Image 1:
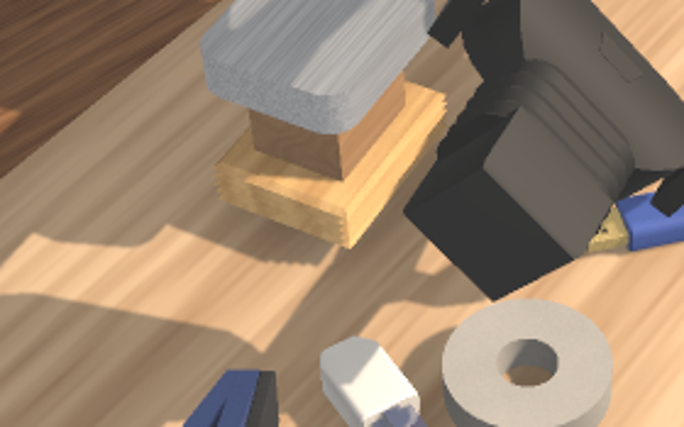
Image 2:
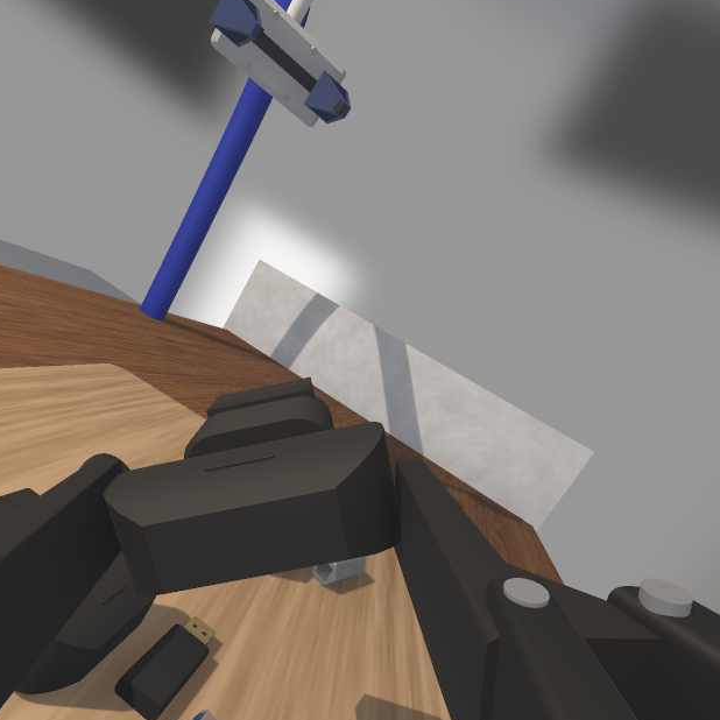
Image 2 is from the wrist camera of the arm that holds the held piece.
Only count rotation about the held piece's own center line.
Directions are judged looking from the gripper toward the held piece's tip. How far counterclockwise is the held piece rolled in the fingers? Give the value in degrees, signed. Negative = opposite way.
12

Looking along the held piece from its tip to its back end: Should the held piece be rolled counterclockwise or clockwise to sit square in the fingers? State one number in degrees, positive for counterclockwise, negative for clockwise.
12

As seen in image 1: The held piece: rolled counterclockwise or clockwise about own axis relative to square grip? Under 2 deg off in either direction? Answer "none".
clockwise

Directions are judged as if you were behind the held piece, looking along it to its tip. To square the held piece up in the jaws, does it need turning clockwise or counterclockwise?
clockwise
